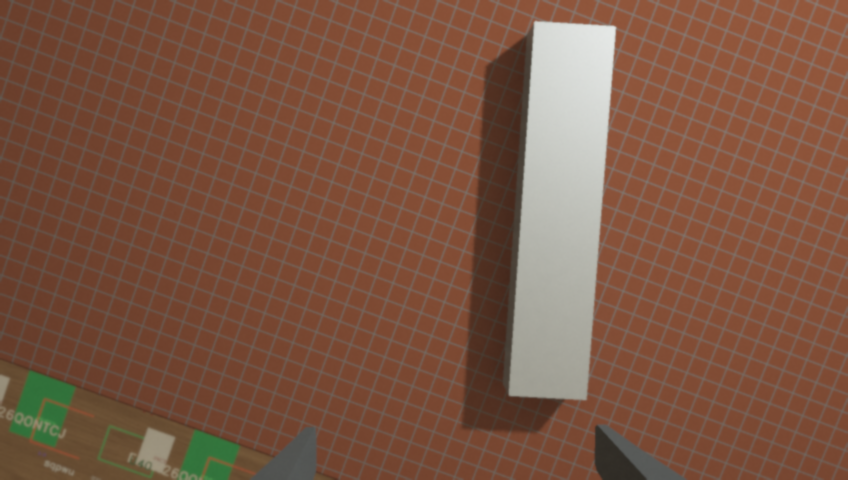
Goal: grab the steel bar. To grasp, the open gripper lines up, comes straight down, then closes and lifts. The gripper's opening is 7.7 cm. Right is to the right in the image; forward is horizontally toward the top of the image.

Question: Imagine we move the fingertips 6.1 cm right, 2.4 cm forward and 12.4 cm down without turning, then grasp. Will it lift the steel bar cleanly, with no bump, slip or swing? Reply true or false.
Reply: false
